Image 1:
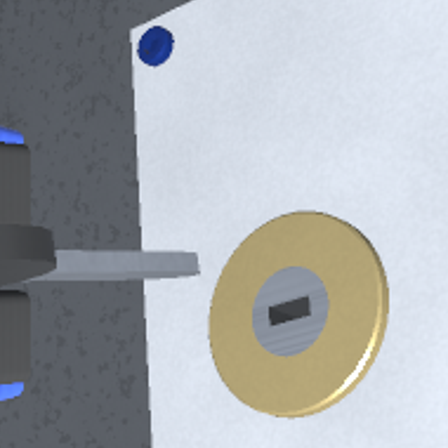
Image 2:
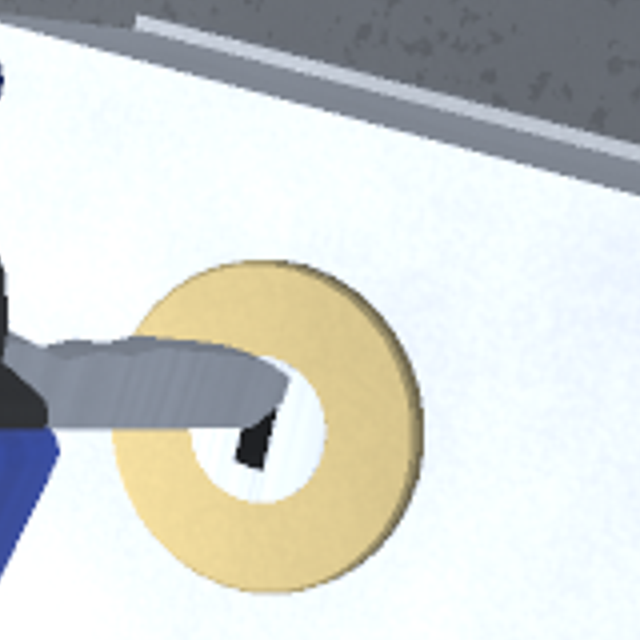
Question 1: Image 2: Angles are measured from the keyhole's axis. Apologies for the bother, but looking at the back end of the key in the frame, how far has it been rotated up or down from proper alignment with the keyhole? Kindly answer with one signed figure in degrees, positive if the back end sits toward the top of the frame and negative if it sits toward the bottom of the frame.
+8°
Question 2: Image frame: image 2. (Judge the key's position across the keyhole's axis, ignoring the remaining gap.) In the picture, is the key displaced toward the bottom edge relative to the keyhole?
No
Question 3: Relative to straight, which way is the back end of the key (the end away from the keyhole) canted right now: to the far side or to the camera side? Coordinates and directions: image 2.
Far side
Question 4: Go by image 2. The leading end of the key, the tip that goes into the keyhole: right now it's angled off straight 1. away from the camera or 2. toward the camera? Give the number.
2
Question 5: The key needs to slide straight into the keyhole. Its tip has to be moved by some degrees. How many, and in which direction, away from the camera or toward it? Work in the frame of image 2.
11 degrees, away from the camera.
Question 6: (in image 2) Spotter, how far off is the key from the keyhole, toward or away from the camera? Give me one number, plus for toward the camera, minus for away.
+8.0 mm
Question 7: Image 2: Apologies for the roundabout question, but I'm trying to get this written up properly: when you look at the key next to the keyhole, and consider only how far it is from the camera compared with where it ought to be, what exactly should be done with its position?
Move it farther from the camera
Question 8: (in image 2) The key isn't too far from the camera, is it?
No, it isn't.
